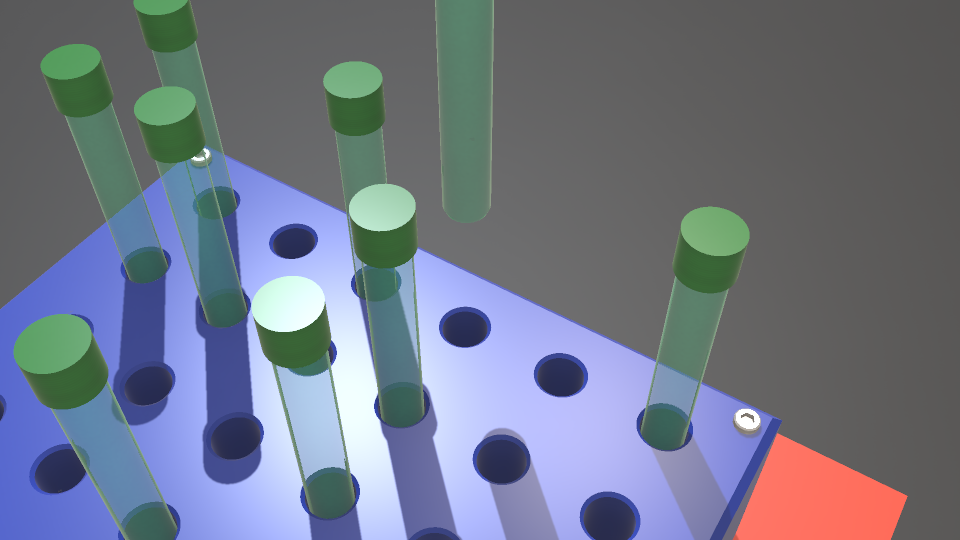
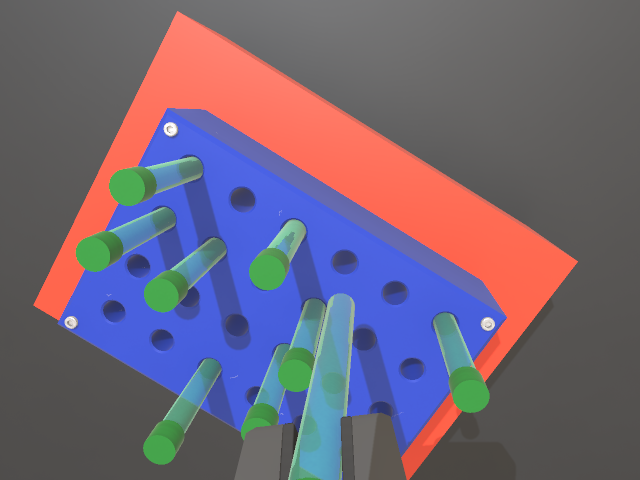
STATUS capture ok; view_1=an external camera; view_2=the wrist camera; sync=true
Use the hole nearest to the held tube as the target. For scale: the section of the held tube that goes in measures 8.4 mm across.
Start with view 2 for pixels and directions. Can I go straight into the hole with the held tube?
Not yet. Shift the held tube 1 mm left and 3 mm closer to the camera. Then push it straight in.
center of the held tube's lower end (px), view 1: (466, 207)
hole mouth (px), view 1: (465, 326)
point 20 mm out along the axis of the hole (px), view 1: (464, 261)
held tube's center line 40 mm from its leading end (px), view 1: (464, 10)
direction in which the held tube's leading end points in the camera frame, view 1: [0.00, 0.66, 0.75]
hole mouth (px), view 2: (344, 263)
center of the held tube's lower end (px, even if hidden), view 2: (341, 305)
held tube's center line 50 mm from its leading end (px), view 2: (329, 384)
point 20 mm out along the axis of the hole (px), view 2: (342, 279)
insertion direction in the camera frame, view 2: [0.09, -0.22, 0.97]
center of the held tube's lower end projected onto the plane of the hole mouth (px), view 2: (346, 271)
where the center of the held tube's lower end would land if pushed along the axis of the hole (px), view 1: (468, 338)
